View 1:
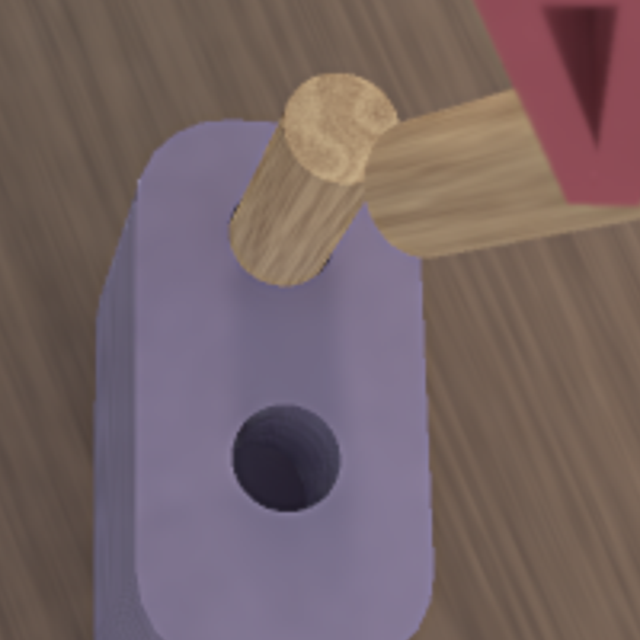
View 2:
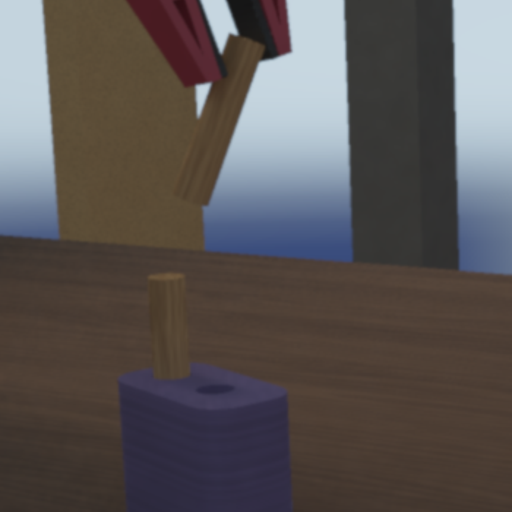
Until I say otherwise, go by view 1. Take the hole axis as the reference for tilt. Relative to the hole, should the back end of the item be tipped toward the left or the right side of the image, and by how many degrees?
Toward the left side, 20 degrees
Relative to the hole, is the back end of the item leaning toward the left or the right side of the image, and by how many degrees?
Toward the right side, 20 degrees
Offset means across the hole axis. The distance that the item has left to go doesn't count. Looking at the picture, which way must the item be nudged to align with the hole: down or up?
Down
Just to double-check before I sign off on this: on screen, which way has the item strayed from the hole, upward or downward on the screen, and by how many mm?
Upward, 7.9 mm
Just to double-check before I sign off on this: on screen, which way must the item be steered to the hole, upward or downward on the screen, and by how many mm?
Downward, 7.9 mm
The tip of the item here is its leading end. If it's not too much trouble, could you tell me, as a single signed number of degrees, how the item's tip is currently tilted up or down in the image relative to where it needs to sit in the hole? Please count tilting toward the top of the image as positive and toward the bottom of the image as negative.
+9°
